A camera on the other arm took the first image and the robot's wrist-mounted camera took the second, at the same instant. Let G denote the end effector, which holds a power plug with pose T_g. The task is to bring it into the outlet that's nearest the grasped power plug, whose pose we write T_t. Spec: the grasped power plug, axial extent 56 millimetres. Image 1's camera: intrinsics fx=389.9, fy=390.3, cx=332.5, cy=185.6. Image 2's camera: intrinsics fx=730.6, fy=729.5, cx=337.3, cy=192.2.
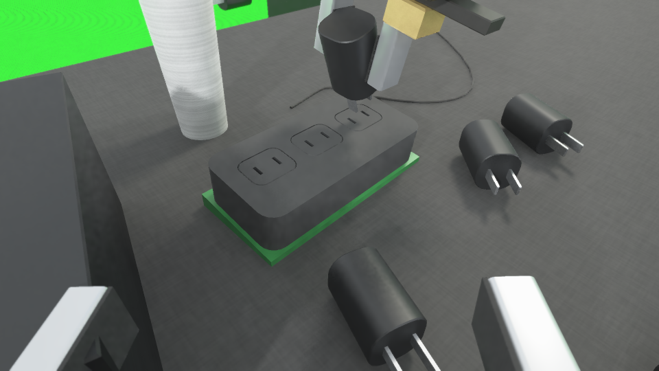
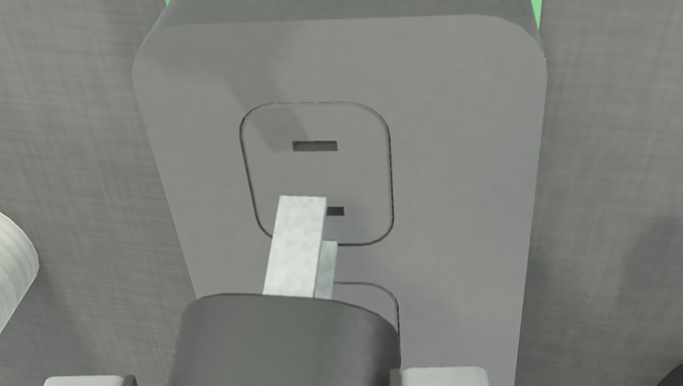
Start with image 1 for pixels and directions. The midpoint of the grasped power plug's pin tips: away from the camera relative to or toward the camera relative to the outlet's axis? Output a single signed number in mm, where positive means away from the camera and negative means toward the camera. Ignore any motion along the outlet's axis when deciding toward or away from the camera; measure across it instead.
0.1

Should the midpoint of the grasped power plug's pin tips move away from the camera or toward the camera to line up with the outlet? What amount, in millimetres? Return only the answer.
toward, 0.1 mm

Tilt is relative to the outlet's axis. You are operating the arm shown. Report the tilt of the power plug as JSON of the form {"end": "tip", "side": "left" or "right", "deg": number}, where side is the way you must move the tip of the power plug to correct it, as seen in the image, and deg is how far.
{"end": "tip", "side": "left", "deg": 13.7}

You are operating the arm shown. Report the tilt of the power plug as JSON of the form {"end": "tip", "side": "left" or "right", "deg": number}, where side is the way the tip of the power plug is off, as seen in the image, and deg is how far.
{"end": "tip", "side": "right", "deg": 13.7}

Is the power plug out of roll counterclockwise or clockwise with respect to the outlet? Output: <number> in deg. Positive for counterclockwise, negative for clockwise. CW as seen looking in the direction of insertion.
-0.7

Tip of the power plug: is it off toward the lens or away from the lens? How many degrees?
Away from the lens, 14.3°

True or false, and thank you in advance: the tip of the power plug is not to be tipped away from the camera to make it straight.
True
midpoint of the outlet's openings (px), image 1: (358, 117)
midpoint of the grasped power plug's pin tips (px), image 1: (360, 104)
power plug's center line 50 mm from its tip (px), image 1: (348, 33)
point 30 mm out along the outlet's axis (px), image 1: (365, 73)
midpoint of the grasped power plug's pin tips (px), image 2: (310, 219)
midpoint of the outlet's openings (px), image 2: (319, 179)
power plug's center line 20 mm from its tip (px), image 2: (290, 354)
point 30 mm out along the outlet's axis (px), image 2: (290, 332)
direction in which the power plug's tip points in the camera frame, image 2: [0.11, -0.85, 0.51]
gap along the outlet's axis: 9.4 mm
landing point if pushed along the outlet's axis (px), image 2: (318, 179)
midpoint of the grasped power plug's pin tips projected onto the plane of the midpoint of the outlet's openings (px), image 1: (358, 116)
